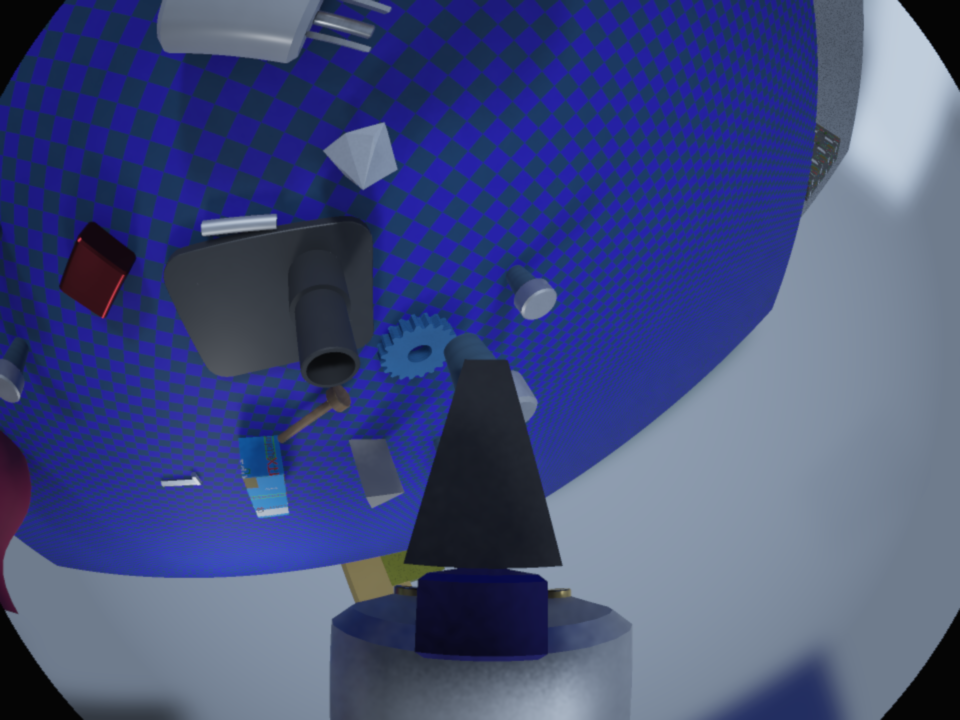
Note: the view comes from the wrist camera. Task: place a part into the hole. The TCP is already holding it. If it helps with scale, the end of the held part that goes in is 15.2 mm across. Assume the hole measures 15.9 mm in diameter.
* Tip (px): (461, 347)
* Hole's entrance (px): (330, 369)
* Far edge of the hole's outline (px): (339, 382)
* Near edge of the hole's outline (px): (321, 354)
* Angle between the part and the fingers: 26.0 degrees
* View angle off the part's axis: 55.1 degrees
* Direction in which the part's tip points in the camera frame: [-0.42, -0.73, 0.54]
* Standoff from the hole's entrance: 9.6 mm
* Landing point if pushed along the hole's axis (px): (450, 325)
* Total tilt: 0.2 degrees
